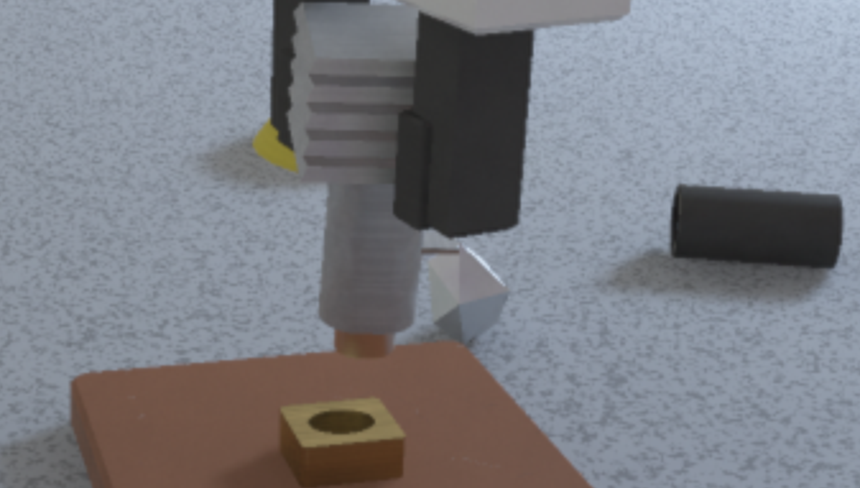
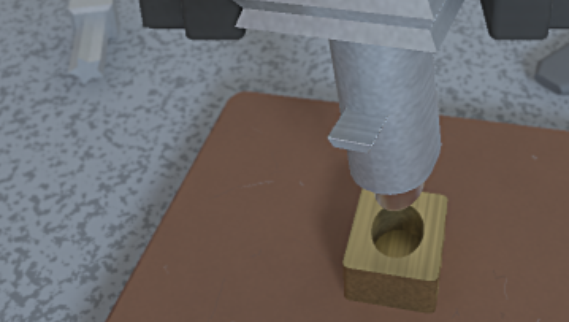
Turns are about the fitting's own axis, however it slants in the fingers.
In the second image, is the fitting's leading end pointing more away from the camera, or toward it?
Away

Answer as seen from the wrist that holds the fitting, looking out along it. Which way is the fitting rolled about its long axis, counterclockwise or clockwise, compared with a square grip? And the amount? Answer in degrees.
22 deg clockwise

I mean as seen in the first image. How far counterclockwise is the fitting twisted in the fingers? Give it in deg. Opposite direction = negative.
-22

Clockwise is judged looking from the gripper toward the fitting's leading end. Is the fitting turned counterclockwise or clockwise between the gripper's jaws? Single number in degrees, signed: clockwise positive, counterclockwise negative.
22

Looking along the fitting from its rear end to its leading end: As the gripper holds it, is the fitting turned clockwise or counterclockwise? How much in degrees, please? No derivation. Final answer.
22 deg clockwise
